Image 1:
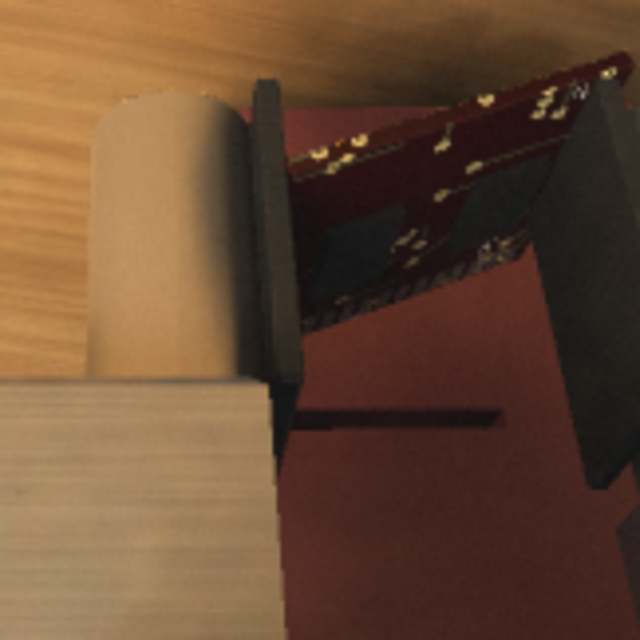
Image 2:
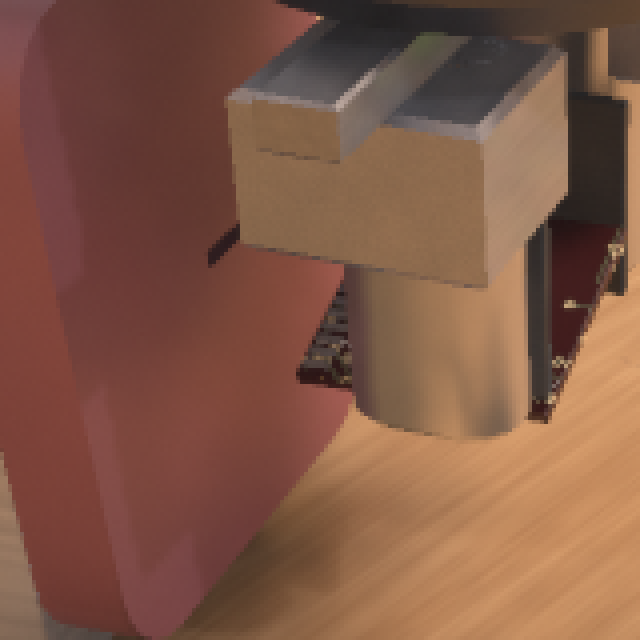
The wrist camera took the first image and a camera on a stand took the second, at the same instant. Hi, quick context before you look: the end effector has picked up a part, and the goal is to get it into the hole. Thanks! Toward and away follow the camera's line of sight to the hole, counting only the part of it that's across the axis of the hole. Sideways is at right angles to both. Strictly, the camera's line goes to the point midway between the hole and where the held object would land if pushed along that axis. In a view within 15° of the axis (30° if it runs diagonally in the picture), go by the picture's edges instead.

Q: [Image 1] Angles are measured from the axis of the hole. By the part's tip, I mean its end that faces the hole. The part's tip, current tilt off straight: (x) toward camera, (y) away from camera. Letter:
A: x
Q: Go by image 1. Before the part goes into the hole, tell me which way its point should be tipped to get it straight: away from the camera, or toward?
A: Away
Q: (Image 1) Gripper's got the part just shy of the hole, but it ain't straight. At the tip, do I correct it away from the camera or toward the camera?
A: Away
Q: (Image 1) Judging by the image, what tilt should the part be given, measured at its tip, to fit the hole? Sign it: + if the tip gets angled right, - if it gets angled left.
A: 2°
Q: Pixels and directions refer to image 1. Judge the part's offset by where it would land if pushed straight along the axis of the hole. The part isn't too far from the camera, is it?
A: Yes, it is.
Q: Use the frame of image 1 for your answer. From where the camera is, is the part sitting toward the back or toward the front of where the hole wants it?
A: back
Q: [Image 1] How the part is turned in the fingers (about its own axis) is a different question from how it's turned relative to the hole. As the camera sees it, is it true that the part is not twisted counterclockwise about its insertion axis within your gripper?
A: No
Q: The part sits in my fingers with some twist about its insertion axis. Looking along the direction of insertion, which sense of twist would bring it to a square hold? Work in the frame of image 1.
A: Clockwise
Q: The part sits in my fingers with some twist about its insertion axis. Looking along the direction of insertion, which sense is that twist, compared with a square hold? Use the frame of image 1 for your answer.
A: Counterclockwise
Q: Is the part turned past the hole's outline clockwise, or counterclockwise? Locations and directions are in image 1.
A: counterclockwise
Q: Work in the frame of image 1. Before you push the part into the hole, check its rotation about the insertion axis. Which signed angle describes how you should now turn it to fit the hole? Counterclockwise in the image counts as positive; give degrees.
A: -21°
